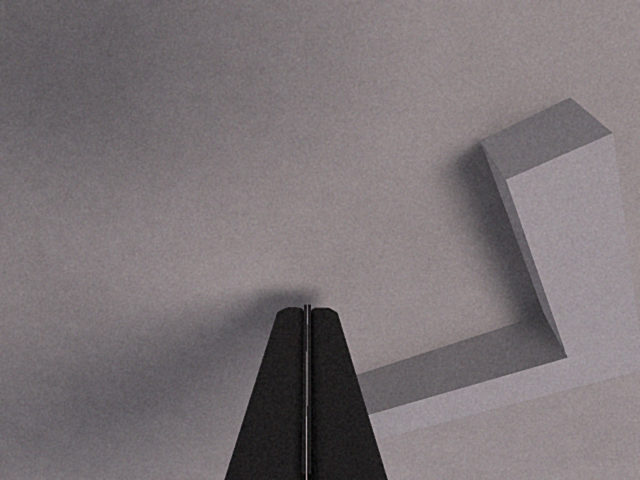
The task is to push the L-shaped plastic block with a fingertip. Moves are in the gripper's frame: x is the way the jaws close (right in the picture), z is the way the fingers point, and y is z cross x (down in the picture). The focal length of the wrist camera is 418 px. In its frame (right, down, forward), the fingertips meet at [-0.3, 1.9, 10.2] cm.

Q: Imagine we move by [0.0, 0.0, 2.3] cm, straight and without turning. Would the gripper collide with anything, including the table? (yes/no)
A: yes

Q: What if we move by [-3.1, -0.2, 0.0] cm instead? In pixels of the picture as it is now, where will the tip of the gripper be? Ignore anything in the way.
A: [179, 314]
